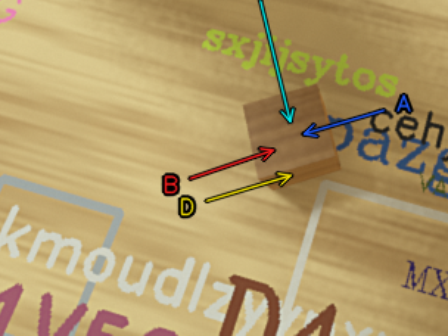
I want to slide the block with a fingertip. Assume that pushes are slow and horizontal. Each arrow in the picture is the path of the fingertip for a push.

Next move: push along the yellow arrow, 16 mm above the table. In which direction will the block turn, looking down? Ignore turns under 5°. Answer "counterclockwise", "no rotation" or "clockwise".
counterclockwise
